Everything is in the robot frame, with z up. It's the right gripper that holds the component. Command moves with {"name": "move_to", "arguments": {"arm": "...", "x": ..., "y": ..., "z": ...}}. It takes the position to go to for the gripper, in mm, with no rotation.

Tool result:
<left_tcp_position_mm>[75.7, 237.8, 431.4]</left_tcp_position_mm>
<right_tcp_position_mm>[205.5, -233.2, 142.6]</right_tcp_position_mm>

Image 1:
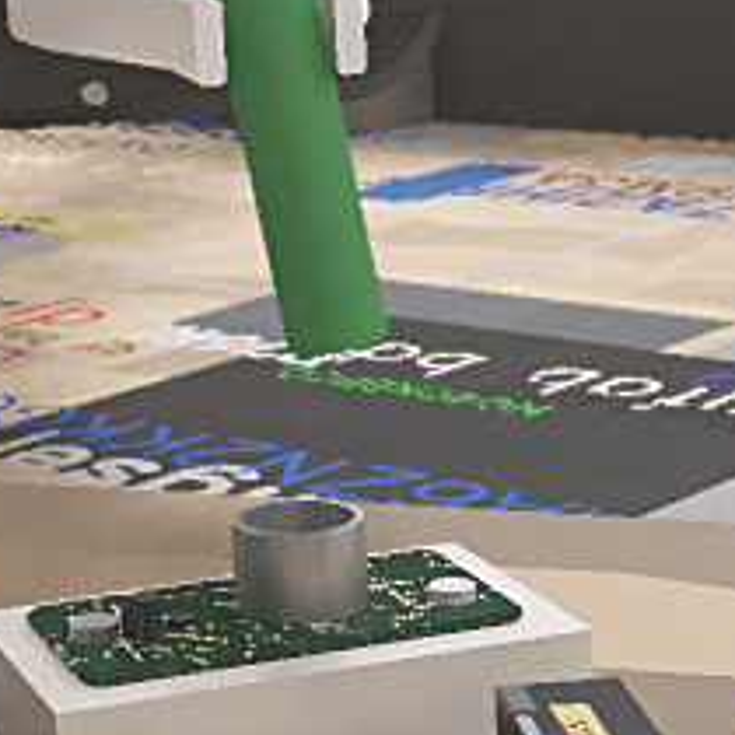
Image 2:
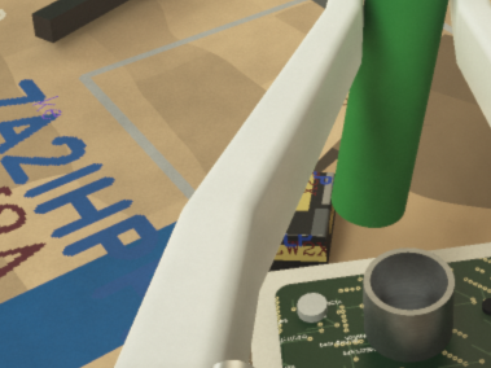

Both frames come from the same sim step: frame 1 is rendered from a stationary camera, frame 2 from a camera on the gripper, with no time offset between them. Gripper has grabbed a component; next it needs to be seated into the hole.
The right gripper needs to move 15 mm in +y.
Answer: {"name": "move_to", "arguments": {"arm": "right", "x": 205.5, "y": -218.2, "z": 142.6}}
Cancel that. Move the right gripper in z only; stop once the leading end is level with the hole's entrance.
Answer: {"name": "move_to", "arguments": {"arm": "right", "x": 205.5, "y": -233.2, "z": 116.0}}
